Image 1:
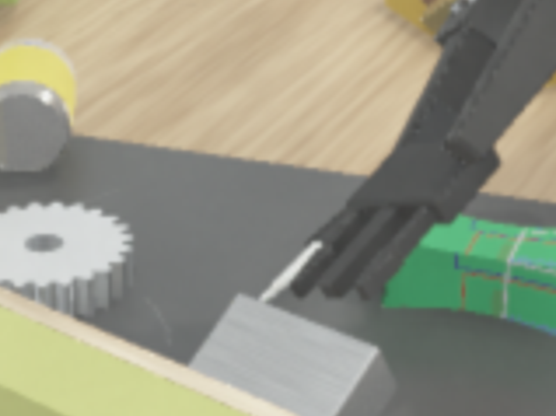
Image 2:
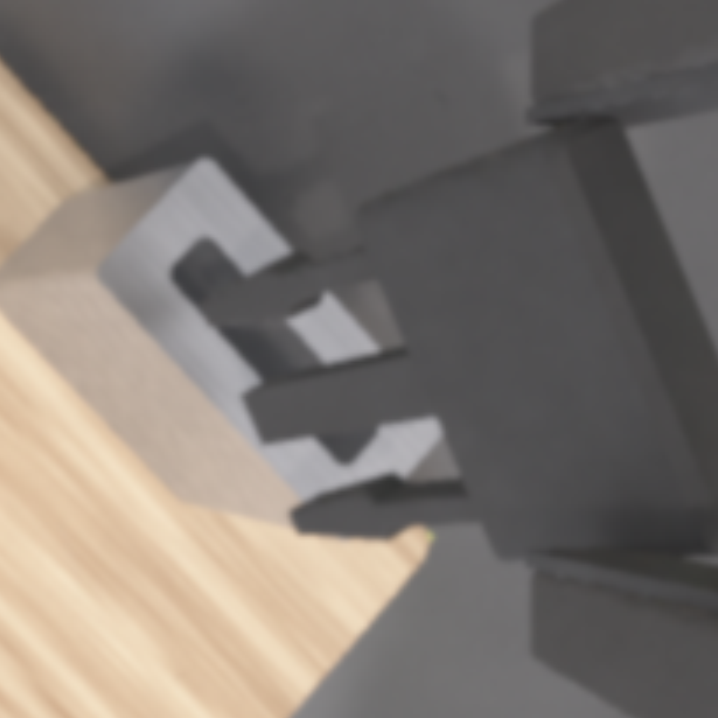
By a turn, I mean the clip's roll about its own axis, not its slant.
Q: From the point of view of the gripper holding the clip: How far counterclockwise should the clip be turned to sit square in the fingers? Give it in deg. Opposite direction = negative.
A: -21.9

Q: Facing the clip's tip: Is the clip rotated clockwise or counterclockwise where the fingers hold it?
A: clockwise

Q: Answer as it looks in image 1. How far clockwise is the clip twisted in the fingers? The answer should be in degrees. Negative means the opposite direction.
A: 21.9
